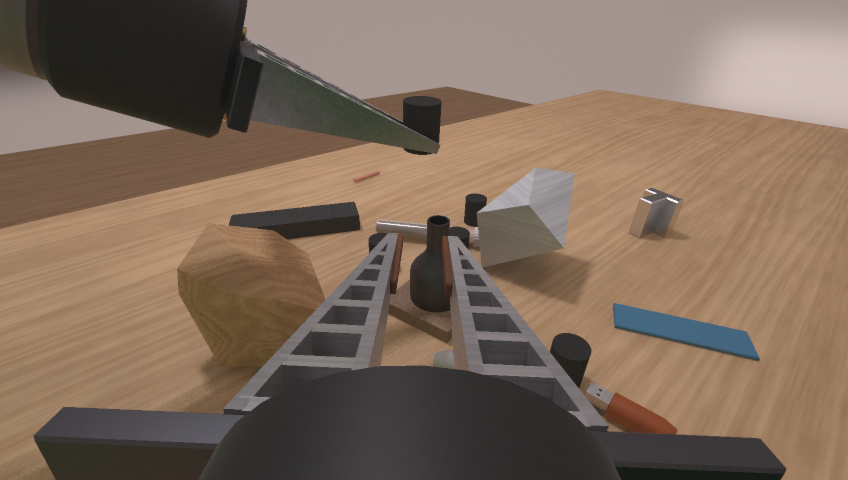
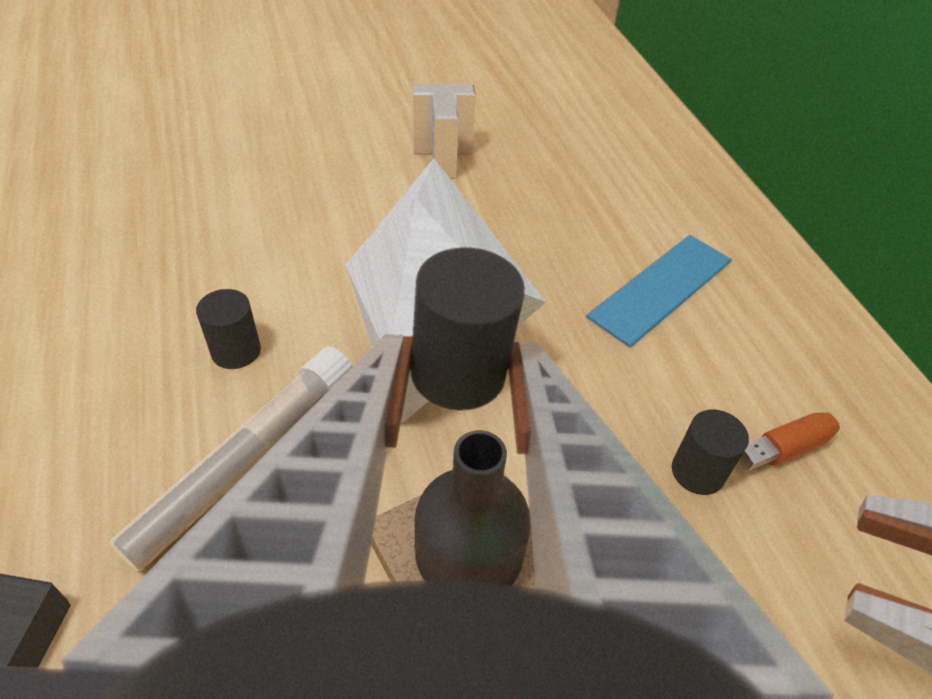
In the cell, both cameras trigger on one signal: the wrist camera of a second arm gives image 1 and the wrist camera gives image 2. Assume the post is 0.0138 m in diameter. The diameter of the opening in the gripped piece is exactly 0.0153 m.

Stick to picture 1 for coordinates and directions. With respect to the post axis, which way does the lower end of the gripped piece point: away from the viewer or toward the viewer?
away
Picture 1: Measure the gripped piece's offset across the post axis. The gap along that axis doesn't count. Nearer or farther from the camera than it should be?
farther
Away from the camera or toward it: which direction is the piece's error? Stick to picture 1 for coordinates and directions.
Away from the camera.
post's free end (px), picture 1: (438, 220)
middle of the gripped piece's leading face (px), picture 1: (420, 148)
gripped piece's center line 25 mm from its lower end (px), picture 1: (422, 101)
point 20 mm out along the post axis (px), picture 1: (439, 189)
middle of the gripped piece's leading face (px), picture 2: (458, 372)
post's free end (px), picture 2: (480, 451)
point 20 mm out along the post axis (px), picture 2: (485, 405)
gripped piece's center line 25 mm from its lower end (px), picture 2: (470, 284)
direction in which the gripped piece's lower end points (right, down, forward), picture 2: [-0.10, 0.65, 0.76]
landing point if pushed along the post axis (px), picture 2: (451, 480)
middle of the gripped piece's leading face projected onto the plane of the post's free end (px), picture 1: (420, 217)
